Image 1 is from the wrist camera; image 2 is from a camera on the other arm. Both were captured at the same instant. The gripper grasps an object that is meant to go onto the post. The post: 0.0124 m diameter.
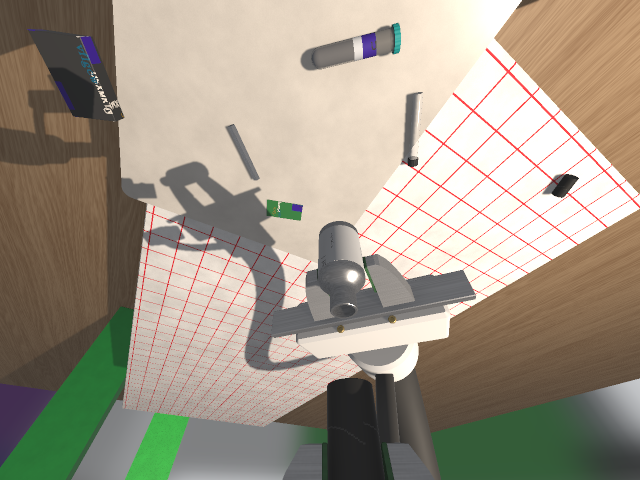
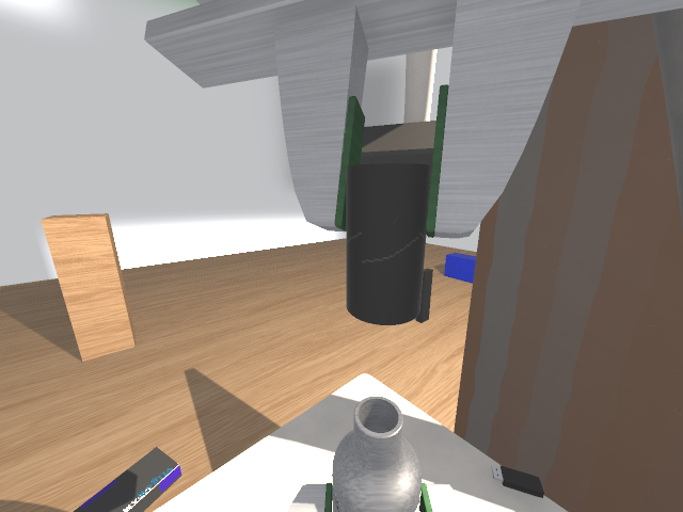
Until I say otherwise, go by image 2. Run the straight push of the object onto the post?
Yes. It's lined up and straight, so slide it straight on.
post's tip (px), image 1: (344, 311)
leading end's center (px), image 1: (349, 385)
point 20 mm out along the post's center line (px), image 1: (347, 357)
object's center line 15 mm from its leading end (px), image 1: (353, 440)
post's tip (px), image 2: (378, 414)
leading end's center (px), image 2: (382, 307)
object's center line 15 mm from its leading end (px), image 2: (385, 241)
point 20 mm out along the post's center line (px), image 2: (381, 345)
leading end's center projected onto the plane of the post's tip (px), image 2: (378, 414)
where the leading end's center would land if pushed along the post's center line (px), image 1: (344, 311)
